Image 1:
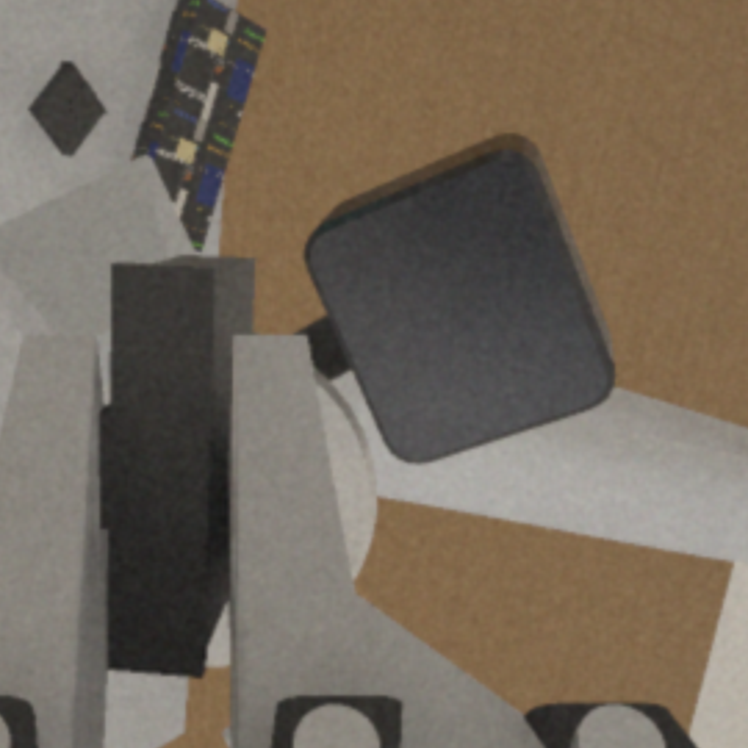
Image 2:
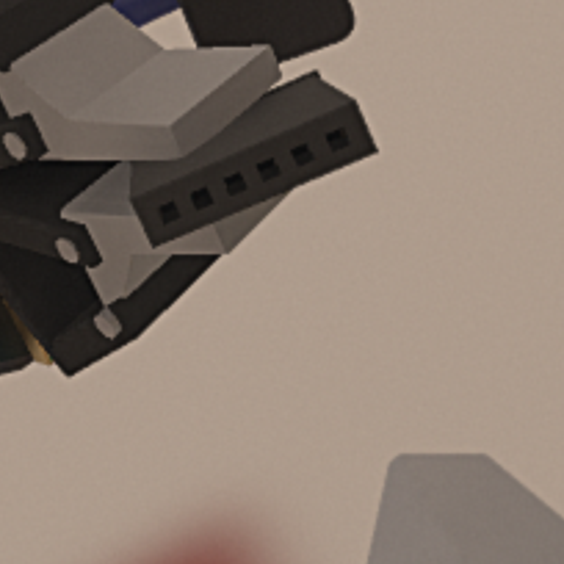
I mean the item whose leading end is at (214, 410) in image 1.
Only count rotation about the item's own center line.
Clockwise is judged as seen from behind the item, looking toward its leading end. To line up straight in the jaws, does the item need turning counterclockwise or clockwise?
counterclockwise
